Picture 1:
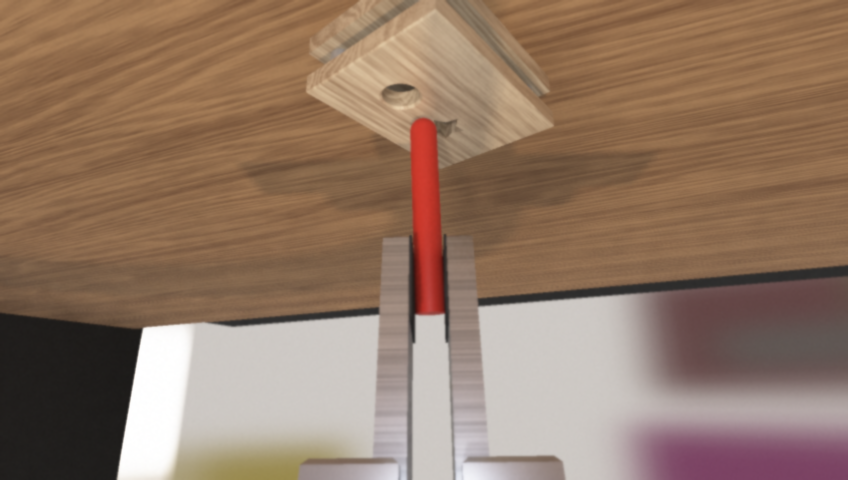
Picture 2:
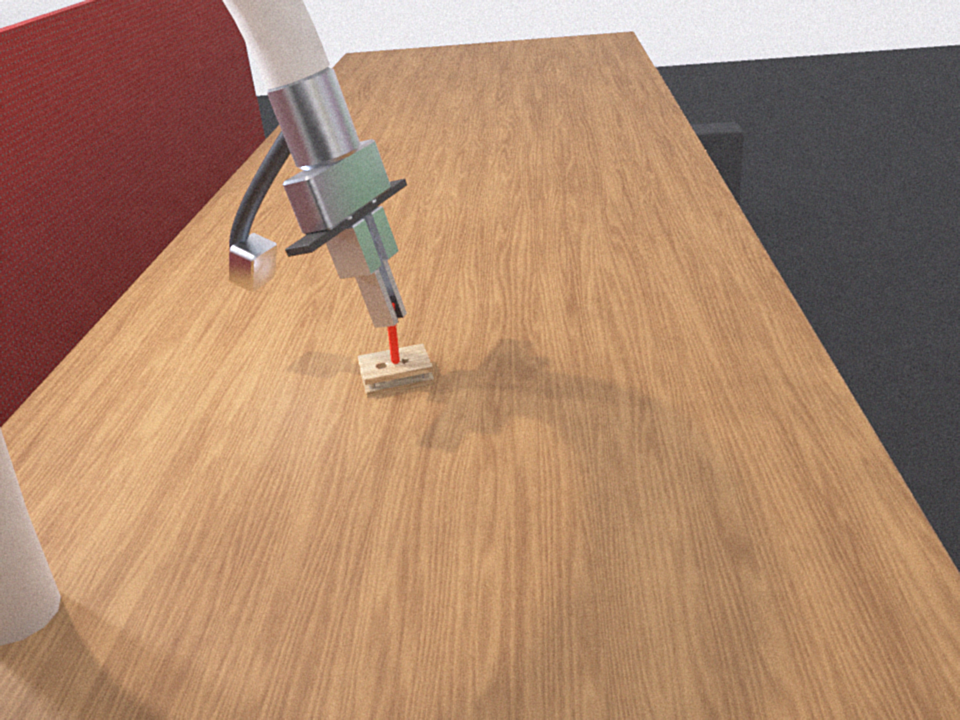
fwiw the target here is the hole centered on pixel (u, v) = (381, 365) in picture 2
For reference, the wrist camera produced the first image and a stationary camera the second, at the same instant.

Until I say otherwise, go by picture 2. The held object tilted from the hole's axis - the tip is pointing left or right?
left

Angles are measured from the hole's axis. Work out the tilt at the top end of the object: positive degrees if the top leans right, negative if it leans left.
+2.1°
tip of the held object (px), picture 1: (422,119)
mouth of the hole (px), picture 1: (400,97)
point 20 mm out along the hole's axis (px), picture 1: (400,172)
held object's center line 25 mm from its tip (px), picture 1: (426,210)
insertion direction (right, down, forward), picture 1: [-0.01, -0.95, 0.31]
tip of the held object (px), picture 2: (395,363)
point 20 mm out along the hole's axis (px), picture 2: (378,342)
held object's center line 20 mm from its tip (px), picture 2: (393,340)
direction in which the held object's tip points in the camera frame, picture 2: [0.04, 0.87, 0.48]
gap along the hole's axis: 0 mm
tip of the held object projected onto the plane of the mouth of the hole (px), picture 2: (395,364)
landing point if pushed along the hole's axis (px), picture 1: (422,119)
